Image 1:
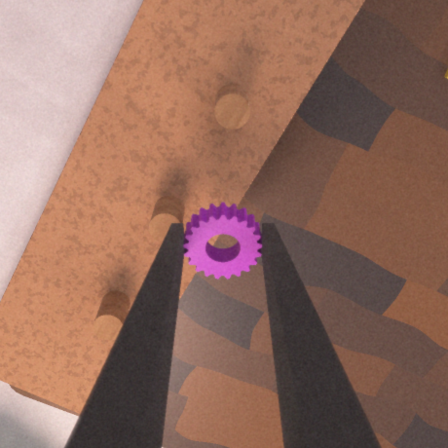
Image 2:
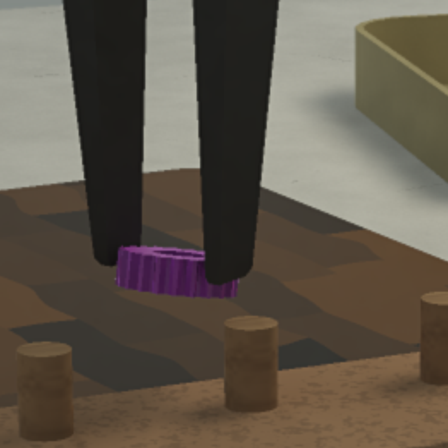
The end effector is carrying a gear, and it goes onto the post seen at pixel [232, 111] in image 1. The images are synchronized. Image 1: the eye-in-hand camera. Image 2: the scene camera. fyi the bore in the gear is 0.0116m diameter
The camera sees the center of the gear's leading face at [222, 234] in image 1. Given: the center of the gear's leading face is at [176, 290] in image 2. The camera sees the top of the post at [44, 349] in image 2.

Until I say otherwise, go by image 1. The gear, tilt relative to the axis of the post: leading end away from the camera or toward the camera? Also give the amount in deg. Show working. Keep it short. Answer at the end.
Leading end at [222, 234]
10 mm back along its center line: [222, 252]
If it were straight, that would be at [222, 247]
The difference has a component of 5.1 px away from the camera
At about 2.76 px/mm, that's 5.1 / 2.76 = 1.8 mm
Its rear end leans asin(1.8 / 10) = 10° that way, so its leading end points toward the camera
=> 10 degrees toward
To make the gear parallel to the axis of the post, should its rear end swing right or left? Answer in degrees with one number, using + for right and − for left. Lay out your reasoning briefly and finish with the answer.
Leading end at [222, 234]
10 mm back along its center line: [222, 252]
If it were straight, that would be at [222, 247]
The difference has a component of 0.1 px right
At about 3.07 px/mm, that's 0.1 / 3.07 = 0.0 mm
Its rear end leans asin(0.0 / 10) = 0° that way
=> 0
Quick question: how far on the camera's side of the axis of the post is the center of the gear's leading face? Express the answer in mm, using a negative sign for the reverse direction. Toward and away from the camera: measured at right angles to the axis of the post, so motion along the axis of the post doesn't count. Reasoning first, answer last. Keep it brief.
Image 1: leading end at [222, 234], post at [232, 111]
Image 2: leading end at [176, 290], post at [44, 349]
Let g be the gap along the axis, d the offset away from image 1's camera, and s the offset to the right in image 1
s ≈ -4.1 mm
In image 1 it looks 40.8 mm out along the axis: 0.21 g + 0.98 d + 0.05 s = 40.8
In image 2 it looks 12.0 mm out along the axis: 0.96 g + 0.21 d + 0.16 s = 12.0
Solving: g = 4.2 mm, d = 40.9 mm
=> -40.9
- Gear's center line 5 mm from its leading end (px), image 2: [178, 266]
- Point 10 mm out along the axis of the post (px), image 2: [42, 301]
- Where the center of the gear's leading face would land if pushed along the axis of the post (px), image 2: [176, 308]
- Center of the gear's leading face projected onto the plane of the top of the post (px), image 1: [222, 229]
